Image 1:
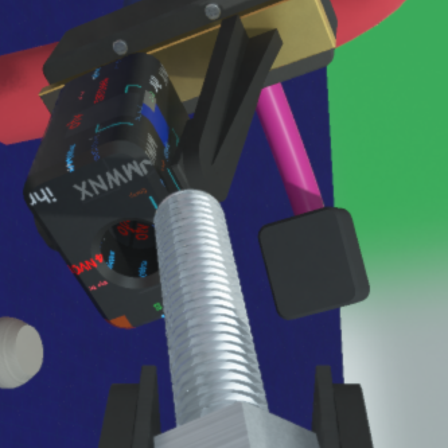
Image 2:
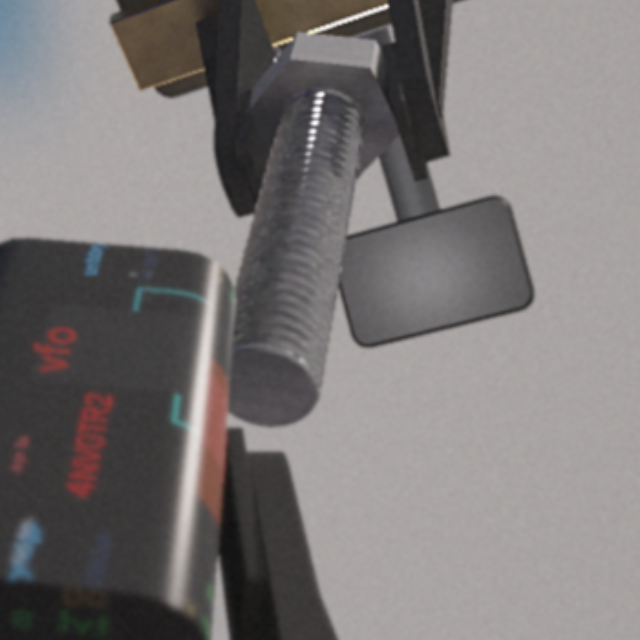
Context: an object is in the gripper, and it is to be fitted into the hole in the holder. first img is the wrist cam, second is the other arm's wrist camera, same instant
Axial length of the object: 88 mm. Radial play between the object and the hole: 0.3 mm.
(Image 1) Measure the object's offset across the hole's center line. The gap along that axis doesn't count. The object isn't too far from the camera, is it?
No, it isn't.
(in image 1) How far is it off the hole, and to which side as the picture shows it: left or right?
11.6 mm to the right
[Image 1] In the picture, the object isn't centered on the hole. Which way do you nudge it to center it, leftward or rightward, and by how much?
Leftward, 11.6 mm
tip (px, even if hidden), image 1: [188, 218]
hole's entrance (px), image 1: [133, 254]
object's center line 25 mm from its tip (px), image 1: [199, 283]
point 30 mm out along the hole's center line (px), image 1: [120, 330]
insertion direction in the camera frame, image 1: [-0.02, -0.59, 0.80]
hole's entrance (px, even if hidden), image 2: [114, 374]
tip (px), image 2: [264, 390]
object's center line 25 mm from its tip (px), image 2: [287, 284]
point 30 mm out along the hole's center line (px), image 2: [138, 251]
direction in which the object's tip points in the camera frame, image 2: [-0.26, 0.62, -0.74]
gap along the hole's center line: 11.6 mm
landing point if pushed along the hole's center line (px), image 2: [262, 444]
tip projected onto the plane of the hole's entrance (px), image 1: [190, 192]
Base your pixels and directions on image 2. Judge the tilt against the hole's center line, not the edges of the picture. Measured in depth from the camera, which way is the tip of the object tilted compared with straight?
Away from the camera
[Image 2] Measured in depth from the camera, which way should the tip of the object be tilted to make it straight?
Toward the camera
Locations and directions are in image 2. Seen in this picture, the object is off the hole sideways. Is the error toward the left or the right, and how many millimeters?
Toward the right, 20.4 mm
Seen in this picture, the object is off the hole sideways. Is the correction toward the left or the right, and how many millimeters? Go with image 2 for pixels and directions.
Toward the left, 20.4 mm
